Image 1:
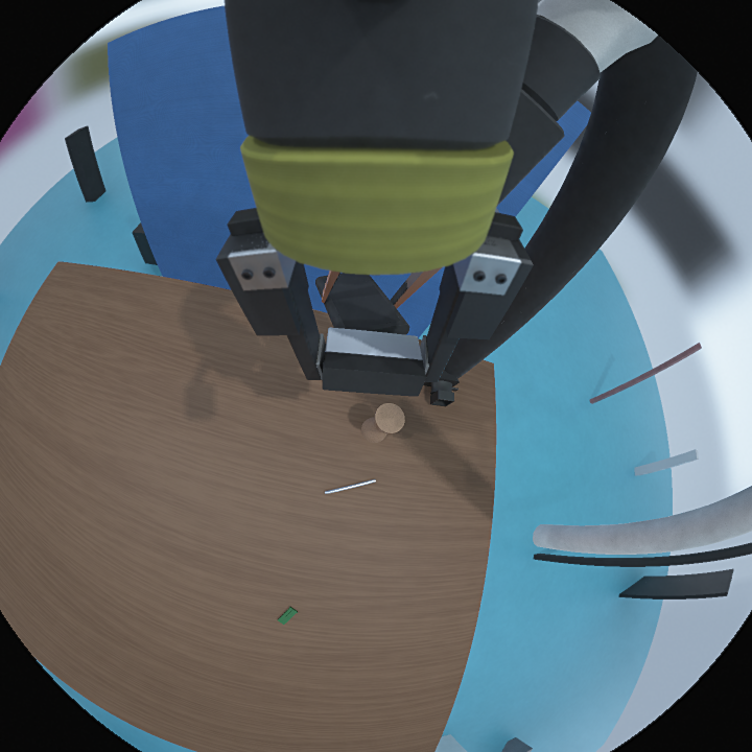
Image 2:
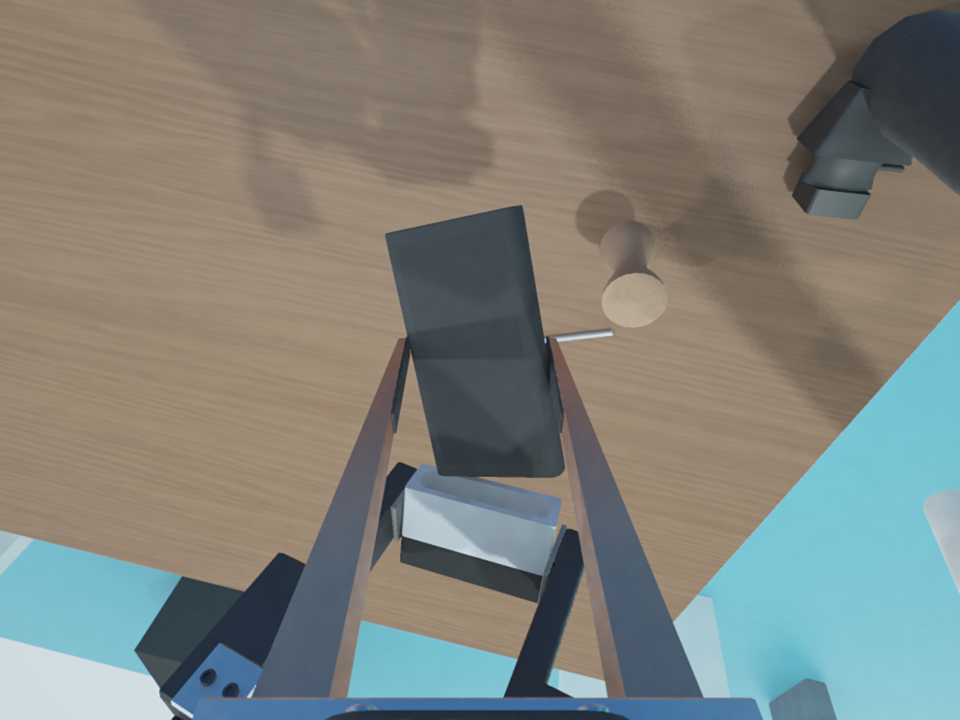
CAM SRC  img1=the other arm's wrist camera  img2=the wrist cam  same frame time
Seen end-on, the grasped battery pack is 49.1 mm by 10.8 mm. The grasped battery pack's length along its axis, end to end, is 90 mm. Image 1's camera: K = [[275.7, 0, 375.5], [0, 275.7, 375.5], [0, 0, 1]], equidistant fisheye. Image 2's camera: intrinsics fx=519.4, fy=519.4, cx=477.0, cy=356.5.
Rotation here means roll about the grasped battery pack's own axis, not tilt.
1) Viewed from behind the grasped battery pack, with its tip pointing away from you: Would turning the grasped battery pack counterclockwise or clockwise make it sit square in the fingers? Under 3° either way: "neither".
counterclockwise
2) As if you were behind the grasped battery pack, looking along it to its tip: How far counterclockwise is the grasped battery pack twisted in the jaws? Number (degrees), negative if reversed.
-23
